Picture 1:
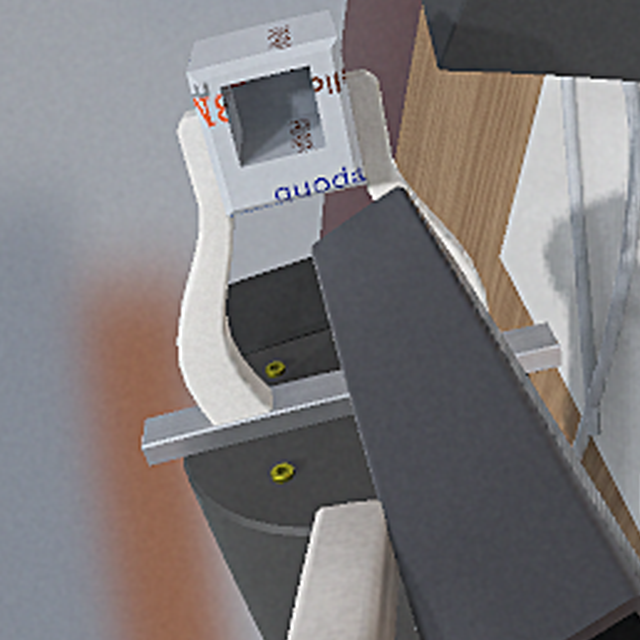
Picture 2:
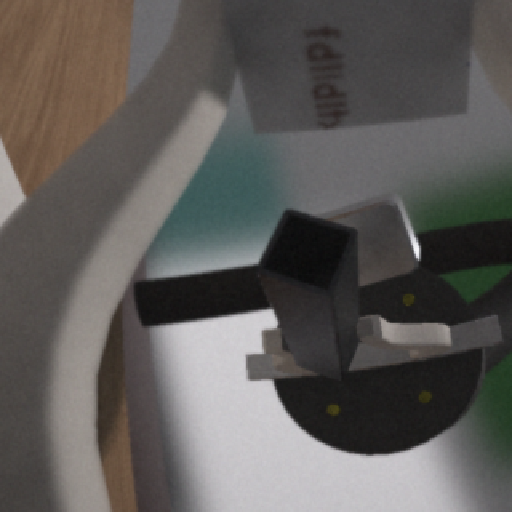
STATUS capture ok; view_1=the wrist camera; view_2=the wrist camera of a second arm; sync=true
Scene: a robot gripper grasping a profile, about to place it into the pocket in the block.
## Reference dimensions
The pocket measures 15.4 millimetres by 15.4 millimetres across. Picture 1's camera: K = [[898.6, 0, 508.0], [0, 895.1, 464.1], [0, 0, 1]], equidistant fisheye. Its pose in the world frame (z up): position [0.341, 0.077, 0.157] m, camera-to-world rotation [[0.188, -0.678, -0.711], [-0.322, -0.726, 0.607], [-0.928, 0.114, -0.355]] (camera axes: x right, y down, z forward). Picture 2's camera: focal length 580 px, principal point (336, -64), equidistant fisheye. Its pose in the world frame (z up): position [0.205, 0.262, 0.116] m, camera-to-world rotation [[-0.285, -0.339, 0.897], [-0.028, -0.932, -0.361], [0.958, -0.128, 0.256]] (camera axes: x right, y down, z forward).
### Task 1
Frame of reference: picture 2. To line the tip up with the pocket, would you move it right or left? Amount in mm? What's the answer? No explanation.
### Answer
13 mm right
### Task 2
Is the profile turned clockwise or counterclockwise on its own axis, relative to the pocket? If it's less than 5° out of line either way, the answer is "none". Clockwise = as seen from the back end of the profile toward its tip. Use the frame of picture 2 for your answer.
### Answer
Counterclockwise
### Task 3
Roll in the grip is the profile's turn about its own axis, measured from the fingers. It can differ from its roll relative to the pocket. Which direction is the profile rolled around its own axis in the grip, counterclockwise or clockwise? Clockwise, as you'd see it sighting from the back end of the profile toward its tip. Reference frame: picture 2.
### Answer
Counterclockwise
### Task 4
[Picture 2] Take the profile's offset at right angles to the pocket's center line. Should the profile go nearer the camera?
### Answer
No
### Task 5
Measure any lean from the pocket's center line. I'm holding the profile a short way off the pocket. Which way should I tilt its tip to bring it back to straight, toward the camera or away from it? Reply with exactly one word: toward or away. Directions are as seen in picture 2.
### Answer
away
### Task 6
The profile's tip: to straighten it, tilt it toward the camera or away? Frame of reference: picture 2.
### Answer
Away, by 5.8°.
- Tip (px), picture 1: (385, 256)
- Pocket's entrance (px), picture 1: (273, 117)
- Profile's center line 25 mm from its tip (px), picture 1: (422, 340)
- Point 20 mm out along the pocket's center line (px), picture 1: (276, 159)
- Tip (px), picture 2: (307, 251)
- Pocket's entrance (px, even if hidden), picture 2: (355, 46)
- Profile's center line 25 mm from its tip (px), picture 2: (316, 295)
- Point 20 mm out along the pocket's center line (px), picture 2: (364, 136)
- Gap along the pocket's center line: 42 mm
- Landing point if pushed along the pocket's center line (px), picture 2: (268, 96)
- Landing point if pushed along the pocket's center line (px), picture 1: (353, 146)
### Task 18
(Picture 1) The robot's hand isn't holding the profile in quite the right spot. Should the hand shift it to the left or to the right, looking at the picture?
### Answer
It should shift it to the left.
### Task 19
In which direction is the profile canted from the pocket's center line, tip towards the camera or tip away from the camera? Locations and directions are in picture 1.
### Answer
Away
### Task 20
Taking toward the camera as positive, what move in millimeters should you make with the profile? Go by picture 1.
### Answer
8 mm
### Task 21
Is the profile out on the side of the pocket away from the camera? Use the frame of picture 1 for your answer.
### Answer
Yes
